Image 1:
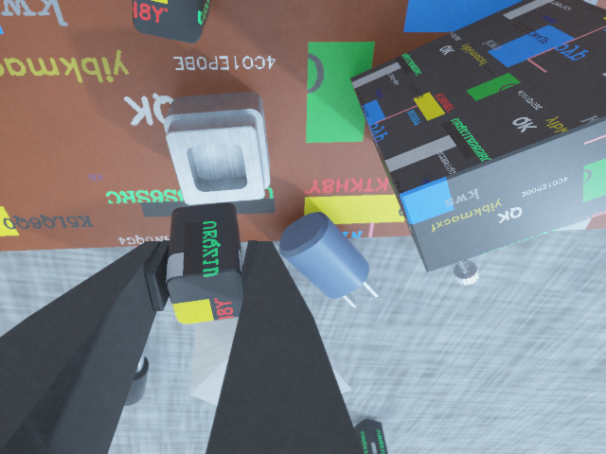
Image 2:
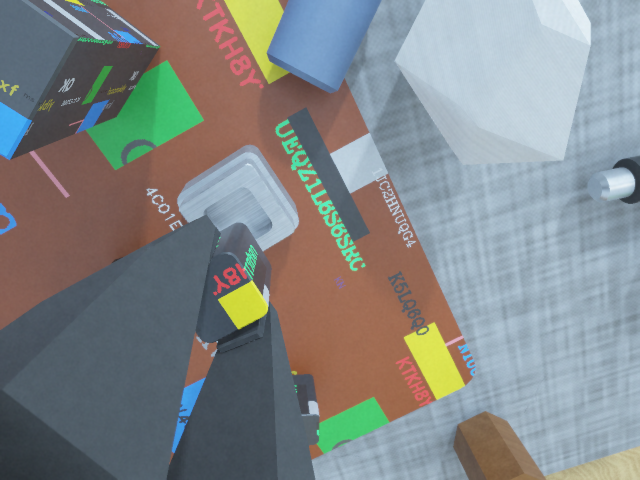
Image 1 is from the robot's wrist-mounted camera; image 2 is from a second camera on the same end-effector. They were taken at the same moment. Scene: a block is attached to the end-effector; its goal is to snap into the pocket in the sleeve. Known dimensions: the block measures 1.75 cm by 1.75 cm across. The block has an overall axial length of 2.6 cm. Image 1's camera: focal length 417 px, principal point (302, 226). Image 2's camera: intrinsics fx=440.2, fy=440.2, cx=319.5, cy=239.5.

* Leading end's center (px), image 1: (207, 228)
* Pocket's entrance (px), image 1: (218, 168)
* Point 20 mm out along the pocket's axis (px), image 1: (212, 203)
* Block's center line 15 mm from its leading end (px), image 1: (208, 265)
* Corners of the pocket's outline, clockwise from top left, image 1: (184, 146), (241, 142), (248, 188), (196, 192)
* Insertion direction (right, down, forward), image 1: [-0.07, -0.65, 0.76]
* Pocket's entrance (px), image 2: (238, 220)
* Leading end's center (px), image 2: (232, 260)
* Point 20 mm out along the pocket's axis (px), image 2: (234, 242)
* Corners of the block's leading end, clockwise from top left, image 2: (187, 249), (242, 218), (275, 271), (222, 300)
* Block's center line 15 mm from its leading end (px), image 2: (224, 280)
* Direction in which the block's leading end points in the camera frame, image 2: [-0.07, -0.29, 0.96]
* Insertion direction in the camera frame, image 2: [-0.12, -0.38, 0.92]
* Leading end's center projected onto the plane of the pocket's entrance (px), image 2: (238, 221)
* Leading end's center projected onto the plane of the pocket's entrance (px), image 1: (217, 168)
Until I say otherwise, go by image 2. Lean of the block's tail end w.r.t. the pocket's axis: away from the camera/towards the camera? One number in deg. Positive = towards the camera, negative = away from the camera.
5
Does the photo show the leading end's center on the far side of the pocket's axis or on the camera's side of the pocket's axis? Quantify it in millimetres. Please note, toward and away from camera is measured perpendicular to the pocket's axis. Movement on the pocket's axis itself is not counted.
0 mm
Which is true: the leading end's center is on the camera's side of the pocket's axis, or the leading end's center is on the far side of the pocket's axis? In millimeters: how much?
0 mm
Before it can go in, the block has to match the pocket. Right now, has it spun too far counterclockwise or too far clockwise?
clockwise
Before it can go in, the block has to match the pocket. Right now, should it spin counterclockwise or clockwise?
counterclockwise
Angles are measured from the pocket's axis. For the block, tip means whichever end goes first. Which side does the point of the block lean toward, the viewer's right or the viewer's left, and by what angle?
The viewer's right, 4°
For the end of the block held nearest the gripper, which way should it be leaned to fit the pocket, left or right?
right
